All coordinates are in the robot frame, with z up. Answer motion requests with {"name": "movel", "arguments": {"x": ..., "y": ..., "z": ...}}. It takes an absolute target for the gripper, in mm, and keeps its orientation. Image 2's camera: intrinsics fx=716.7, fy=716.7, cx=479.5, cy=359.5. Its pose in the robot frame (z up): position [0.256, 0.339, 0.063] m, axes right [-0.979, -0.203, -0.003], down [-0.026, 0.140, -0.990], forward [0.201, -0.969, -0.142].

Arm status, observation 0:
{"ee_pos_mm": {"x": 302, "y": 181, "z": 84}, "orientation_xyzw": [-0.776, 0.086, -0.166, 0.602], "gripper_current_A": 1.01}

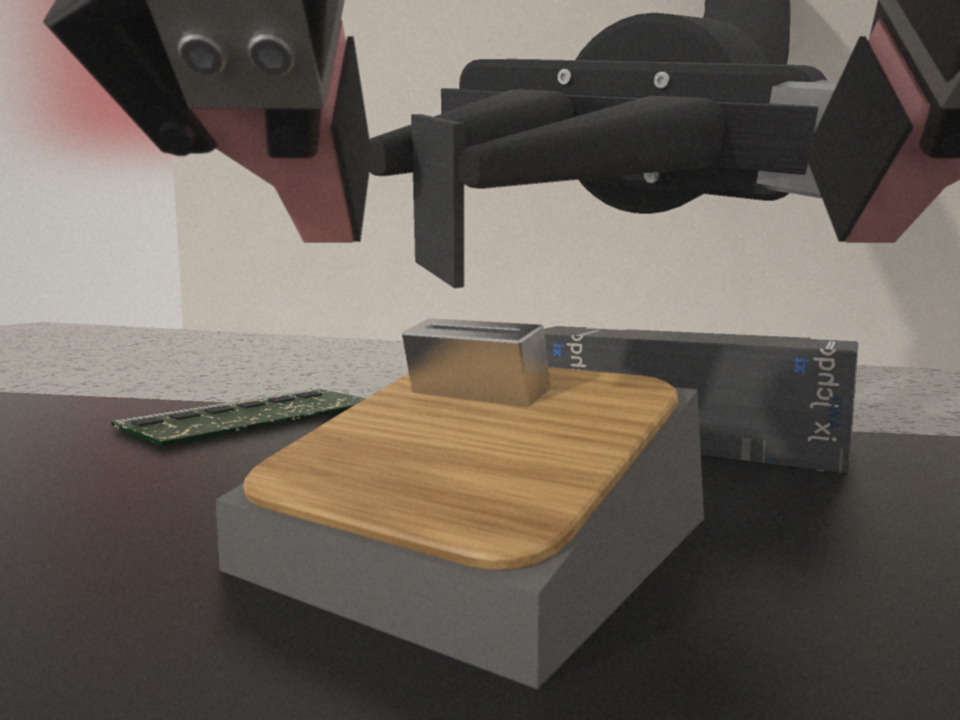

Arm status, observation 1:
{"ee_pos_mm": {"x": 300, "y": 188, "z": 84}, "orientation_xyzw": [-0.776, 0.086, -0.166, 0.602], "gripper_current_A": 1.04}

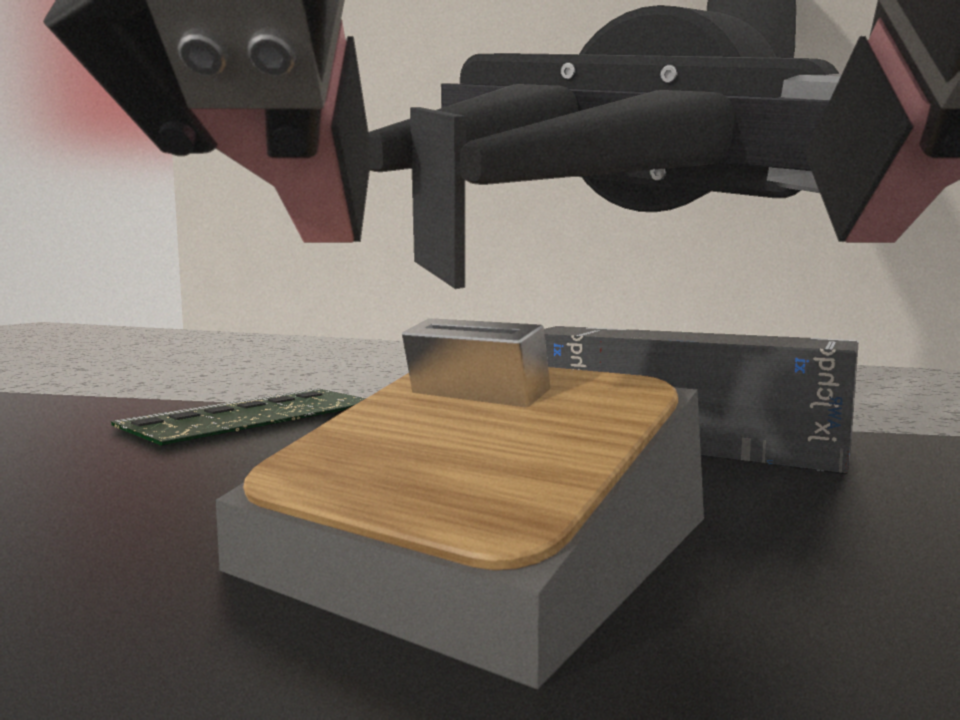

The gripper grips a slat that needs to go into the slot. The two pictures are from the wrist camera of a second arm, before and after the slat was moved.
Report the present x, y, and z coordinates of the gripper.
{"x": 300, "y": 188, "z": 84}

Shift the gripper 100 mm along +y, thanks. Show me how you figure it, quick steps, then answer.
Now at {"x": 300, "y": 188, "z": 84}
Move by {"x": 0, "y": 100, "z": 0}
x: 300 + 0 = 300
y: 188 + 100 = 288
z: 84 + 0 = 84
=> {"name": "movel", "arguments": {"x": 300, "y": 288, "z": 84}}

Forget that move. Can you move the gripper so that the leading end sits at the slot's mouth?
{"name": "movel", "arguments": {"x": 292, "y": 191, "z": 72}}
